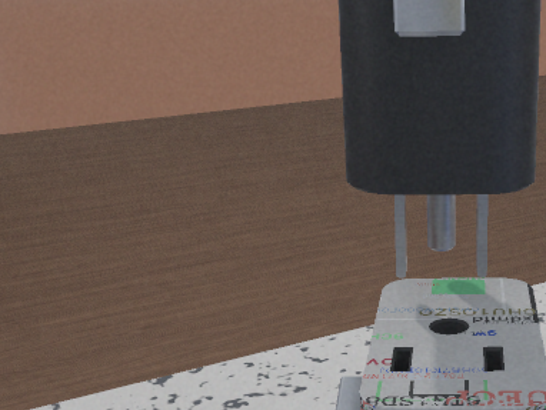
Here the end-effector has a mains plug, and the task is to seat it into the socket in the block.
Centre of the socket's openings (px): [448, 343]
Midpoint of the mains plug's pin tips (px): [441, 259]
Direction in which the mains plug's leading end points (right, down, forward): [-0.01, 0.93, 0.36]
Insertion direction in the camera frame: [0.00, 0.94, 0.35]
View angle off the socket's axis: 65°
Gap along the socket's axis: 4.4 mm
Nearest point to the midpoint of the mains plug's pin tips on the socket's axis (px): [448, 314]
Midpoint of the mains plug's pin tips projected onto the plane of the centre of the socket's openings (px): [441, 284]
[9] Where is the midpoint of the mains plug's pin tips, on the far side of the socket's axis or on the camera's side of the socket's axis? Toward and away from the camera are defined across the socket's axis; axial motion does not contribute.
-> Far side
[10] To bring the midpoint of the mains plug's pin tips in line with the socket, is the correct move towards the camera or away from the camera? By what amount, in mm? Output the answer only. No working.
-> Towards, 22.8 mm
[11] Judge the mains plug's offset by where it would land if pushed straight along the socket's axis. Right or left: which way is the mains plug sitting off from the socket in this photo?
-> left
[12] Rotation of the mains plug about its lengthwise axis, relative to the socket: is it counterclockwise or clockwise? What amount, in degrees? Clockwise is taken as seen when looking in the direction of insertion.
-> Counterclockwise, 2°
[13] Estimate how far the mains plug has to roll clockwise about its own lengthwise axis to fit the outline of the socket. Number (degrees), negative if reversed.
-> +2
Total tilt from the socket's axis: 1°
